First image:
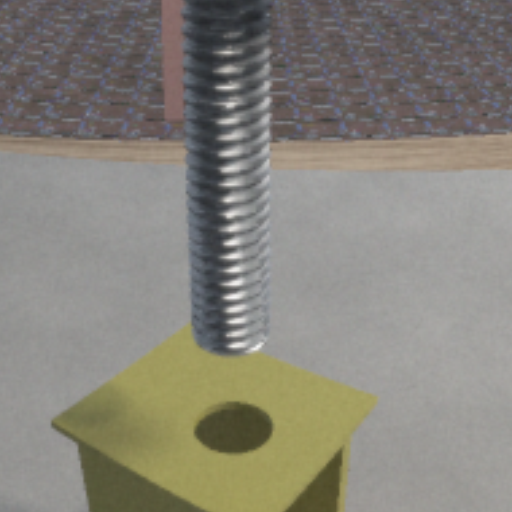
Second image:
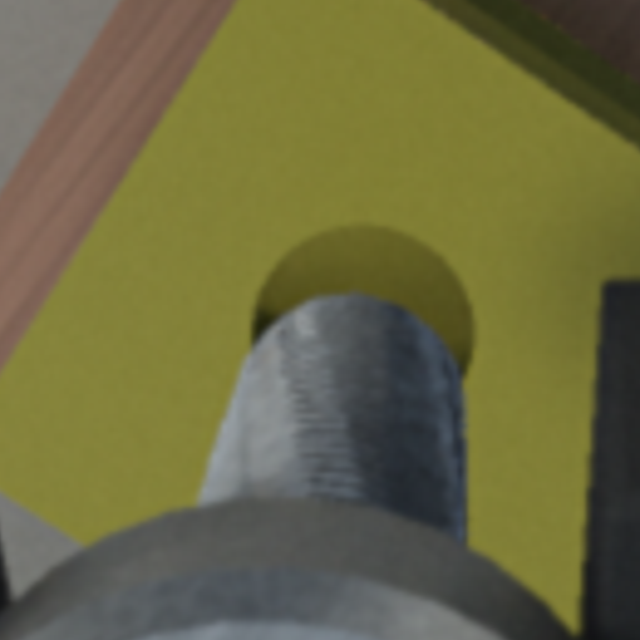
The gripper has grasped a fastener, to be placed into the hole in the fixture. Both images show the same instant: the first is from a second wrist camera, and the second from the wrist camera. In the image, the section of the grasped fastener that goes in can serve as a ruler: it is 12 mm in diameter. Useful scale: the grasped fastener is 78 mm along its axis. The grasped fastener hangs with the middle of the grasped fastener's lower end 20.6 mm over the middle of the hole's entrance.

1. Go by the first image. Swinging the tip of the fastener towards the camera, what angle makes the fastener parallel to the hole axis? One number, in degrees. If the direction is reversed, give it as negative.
0.6
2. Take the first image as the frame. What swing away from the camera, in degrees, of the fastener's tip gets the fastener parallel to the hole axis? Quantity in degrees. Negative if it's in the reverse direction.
-0.6
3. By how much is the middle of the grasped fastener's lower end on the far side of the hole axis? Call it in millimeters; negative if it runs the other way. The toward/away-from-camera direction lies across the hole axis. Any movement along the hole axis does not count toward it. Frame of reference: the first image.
-1
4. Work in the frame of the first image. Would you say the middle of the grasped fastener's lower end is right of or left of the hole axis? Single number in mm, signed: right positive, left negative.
0
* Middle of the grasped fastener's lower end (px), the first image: (231, 335)
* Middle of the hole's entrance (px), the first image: (233, 427)
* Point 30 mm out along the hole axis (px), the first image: (230, 283)
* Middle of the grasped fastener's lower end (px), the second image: (351, 403)
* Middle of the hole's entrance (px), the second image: (363, 336)
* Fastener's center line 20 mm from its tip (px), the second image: (338, 492)
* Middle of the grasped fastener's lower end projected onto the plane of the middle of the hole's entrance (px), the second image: (363, 328)
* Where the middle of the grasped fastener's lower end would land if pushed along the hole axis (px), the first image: (233, 429)
